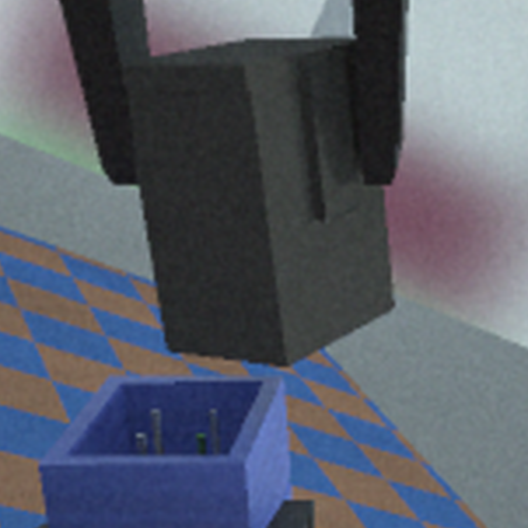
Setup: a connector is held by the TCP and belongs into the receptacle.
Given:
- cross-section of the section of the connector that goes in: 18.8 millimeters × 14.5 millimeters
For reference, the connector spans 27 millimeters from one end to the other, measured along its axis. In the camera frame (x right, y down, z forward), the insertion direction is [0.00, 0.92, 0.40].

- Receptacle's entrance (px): (171,416)
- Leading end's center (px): (284,330)
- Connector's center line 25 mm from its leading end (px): (251,75)
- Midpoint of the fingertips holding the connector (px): (259,173)
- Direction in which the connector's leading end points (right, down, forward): [0.06, 0.92, 0.40]
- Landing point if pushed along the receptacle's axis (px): (289,399)
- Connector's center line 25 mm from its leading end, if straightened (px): (266,74)
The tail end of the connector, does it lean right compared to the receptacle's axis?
No
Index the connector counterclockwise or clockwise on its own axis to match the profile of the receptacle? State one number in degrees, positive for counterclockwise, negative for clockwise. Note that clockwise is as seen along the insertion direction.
27.9
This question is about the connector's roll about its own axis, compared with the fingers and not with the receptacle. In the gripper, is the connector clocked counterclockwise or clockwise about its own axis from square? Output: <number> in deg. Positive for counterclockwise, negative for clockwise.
-27.9
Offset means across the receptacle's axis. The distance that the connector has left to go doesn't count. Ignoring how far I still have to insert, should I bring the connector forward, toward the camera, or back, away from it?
I should bring it forward.
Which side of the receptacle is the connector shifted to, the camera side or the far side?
The far side, 2.1 mm.
